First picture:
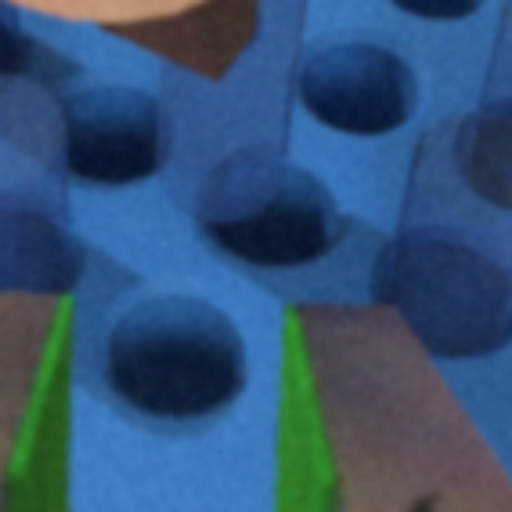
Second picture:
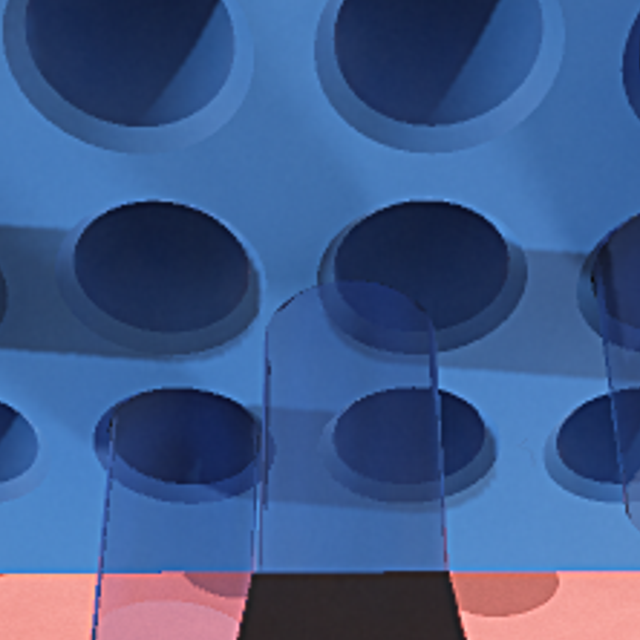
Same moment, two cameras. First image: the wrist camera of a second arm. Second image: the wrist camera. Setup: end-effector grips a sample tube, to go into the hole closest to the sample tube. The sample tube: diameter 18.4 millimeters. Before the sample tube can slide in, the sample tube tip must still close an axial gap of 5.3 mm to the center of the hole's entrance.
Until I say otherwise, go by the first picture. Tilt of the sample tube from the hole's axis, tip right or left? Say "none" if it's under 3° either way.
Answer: none
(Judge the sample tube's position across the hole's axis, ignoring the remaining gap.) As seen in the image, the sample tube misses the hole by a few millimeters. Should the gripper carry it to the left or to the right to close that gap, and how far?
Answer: To the right, 8.3 mm
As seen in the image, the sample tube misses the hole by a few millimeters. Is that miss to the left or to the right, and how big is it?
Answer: To the left, 8.3 mm
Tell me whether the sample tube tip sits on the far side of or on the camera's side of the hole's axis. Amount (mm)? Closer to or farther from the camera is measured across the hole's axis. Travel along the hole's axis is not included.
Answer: 0.5 mm to the far side
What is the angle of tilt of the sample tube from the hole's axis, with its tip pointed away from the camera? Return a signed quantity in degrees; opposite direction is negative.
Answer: 0.0
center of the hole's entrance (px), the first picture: (274, 204)
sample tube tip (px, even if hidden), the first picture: (220, 174)
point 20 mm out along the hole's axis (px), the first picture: (285, 117)
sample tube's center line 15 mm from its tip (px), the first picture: (225, 107)
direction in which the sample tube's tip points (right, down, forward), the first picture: [-0.03, 0.61, 0.79]
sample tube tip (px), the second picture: (349, 337)
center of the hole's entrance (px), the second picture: (421, 281)
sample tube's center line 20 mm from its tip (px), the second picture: (351, 485)
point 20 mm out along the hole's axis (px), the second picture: (428, 425)
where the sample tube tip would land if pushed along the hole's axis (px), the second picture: (349, 301)
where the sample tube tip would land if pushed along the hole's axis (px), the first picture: (218, 196)
